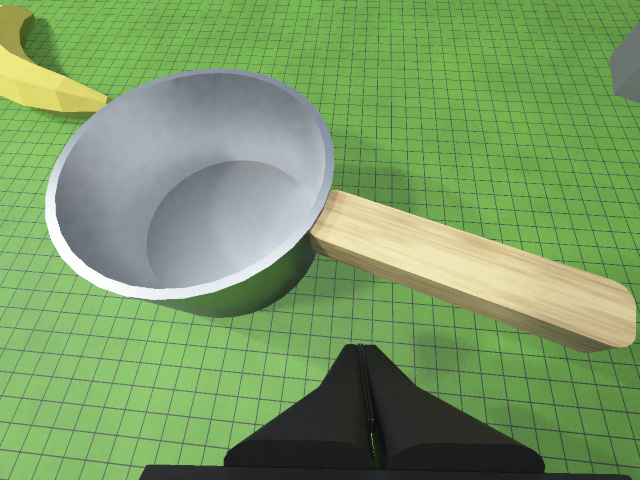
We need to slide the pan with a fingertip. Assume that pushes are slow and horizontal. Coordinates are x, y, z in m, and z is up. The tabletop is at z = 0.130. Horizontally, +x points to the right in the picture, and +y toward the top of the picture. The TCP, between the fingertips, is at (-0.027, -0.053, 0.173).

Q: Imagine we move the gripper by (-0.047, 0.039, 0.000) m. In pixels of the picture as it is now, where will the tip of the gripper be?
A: (235, 244)

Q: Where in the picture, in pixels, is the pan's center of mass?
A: (234, 212)

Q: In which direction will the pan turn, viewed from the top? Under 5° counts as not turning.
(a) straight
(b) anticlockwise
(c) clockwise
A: c

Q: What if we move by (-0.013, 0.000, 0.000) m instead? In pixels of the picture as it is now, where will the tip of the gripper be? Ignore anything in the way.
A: (320, 349)

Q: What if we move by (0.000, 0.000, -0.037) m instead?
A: (352, 359)

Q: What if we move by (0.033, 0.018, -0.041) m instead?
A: (420, 319)

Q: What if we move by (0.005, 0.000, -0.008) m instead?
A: (372, 351)

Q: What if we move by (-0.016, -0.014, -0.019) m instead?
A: (315, 396)

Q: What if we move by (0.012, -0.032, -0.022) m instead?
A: (394, 451)

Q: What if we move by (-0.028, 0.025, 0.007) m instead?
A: (278, 273)

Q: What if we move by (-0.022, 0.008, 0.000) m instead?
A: (296, 325)
